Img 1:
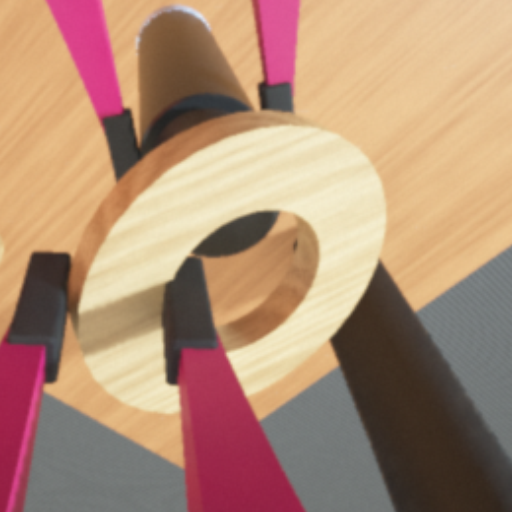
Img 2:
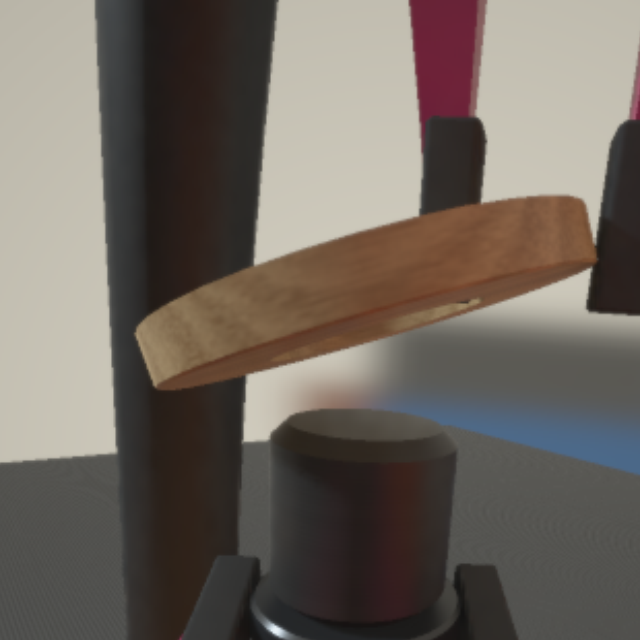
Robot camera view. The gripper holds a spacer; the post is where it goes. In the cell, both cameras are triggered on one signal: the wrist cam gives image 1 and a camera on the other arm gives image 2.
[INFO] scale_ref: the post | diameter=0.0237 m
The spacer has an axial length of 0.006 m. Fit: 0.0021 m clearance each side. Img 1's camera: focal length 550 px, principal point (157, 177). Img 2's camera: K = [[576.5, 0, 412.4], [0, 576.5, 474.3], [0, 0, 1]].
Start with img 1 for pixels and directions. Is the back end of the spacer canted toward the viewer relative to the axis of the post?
no
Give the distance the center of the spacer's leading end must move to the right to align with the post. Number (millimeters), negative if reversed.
1.2
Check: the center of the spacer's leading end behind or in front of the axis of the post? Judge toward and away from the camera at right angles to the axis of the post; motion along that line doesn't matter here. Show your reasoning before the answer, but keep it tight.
Img 1: leading end at (227, 263), post at (220, 210)
Img 2: leading end at (377, 331), post at (366, 422)
Let g be the gap along the axis, d the offset away from img 1's camera, and s the offset to the right in img 1
s ≈ -1.2 mm
In img 1 it looks 8.7 mm out along the axis: 0.53 g + 0.85 d + 0.01 s = 8.7
In img 2 it looks 11.6 mm out along the axis: 0.98 g + 0.2 d - 0.02 s = 11.6
Solving: g = 11.1 mm, d = 3.3 mm
Answer: behind
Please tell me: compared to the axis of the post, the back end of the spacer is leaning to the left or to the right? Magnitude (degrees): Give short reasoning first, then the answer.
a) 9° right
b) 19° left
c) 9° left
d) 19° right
Leading end at (227, 263)
10 mm back along its center line: (258, 301)
If it were straight, that would be at (237, 302)
The difference has a component of 21.5 px to the right
At about 6.64 px/mm, that's 21.5 / 6.64 = 3.2 mm
Its back end leans asin(3.2 / 10) = 19° that way, so its leading end points to the left
Answer: d
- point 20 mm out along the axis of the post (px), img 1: (238, 279)
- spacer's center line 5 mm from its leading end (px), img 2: (366, 291)
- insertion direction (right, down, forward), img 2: [-0.07, 0.96, 0.28]
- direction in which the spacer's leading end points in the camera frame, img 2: [0.27, 0.94, 0.20]
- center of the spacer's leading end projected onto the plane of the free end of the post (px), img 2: (373, 417)
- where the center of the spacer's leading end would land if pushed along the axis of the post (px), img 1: (217, 227)
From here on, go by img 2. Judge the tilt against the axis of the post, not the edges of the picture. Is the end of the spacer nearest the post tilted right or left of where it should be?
right
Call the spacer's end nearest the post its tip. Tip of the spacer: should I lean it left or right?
Left.
